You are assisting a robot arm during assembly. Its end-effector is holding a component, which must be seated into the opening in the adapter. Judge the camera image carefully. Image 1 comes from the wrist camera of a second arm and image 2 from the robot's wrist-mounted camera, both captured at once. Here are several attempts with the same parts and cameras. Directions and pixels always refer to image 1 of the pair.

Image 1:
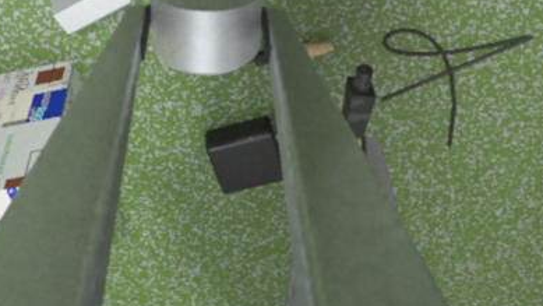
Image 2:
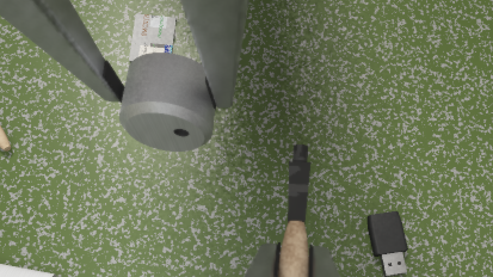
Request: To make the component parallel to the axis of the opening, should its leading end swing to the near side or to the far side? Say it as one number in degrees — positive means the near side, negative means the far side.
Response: -9
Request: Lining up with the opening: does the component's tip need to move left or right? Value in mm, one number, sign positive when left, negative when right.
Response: 31
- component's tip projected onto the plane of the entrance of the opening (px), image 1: (366, 58)
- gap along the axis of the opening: 3 mm

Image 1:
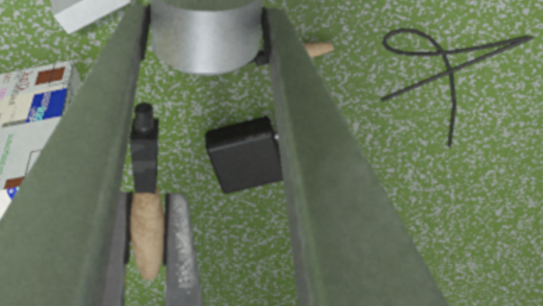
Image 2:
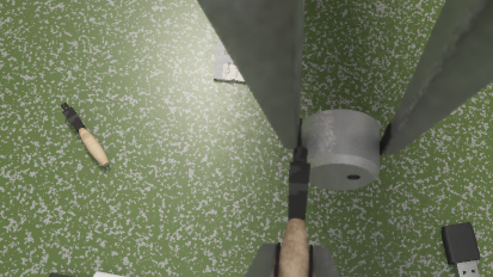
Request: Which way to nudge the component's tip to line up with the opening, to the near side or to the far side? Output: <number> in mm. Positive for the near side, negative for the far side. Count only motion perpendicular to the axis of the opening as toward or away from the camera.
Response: -18
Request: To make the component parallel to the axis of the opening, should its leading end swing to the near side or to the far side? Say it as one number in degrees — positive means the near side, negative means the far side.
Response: 0
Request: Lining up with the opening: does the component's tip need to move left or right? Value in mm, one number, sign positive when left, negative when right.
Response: -17
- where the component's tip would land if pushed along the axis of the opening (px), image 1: (143, 102)
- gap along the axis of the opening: 1 mm

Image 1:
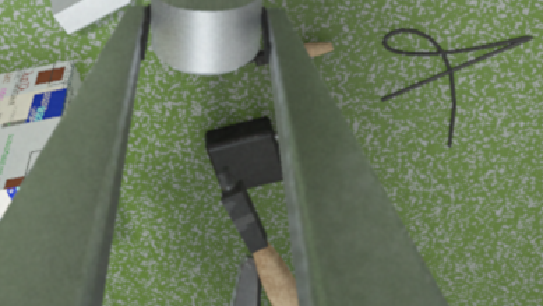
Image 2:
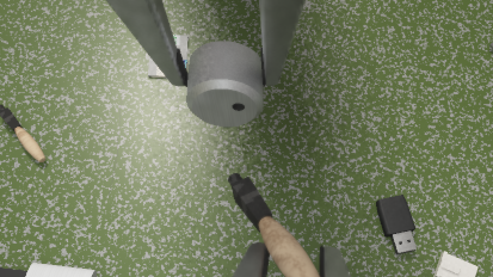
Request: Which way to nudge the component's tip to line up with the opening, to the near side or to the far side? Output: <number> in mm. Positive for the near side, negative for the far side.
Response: -6
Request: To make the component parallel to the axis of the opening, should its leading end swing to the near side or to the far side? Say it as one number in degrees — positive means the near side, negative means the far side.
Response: 21
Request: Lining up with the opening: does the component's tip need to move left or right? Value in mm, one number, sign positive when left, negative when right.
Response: 0
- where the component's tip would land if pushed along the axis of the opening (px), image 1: (225, 68)
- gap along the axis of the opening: 28 mm
